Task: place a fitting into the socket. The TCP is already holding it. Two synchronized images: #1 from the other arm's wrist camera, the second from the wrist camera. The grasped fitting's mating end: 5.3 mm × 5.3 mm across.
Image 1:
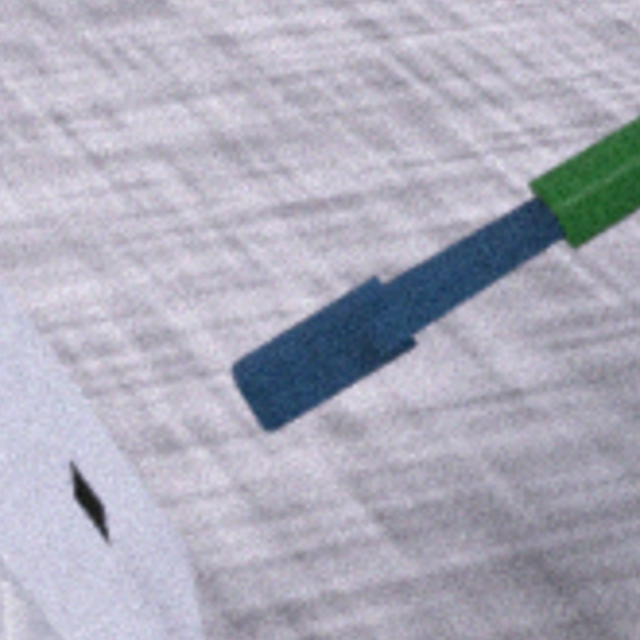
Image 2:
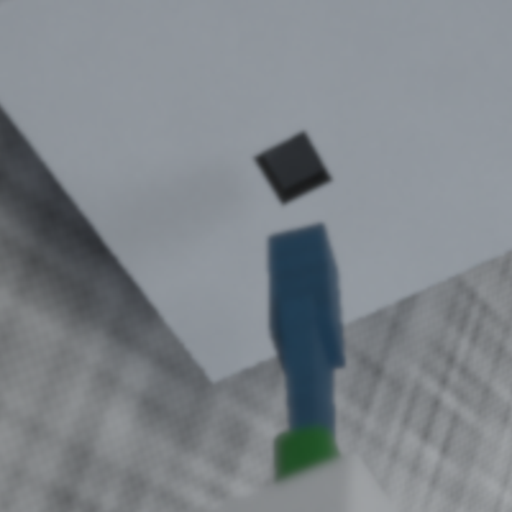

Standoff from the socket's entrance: 1.58 cm
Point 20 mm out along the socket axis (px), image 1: [301, 391]
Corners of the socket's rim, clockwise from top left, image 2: [255, 158], [303, 133], [330, 179], [283, 203]

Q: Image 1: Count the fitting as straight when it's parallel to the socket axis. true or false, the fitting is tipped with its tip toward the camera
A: true

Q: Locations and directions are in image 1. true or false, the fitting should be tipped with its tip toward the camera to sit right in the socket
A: false
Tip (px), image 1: [246, 401]
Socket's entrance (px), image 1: [90, 502]
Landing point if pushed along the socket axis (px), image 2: [306, 163]

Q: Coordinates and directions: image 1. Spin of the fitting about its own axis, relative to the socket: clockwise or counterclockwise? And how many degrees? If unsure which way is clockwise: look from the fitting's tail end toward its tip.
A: Clockwise, 14 degrees

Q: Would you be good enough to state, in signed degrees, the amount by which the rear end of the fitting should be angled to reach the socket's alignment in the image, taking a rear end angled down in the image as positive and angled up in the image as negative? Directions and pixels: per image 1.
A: +3°

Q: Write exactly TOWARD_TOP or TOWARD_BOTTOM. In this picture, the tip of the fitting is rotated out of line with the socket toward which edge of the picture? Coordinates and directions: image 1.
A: TOWARD_BOTTOM
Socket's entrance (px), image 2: [293, 169]
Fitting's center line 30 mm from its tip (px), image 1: [579, 198]
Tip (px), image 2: [303, 248]
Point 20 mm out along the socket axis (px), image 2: [286, 280]

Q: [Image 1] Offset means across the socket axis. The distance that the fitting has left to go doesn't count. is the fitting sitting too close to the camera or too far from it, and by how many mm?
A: too close to the camera, 0.8 mm

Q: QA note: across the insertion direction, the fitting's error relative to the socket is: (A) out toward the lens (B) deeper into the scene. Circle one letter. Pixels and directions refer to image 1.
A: A
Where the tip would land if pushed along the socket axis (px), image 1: [80, 489]
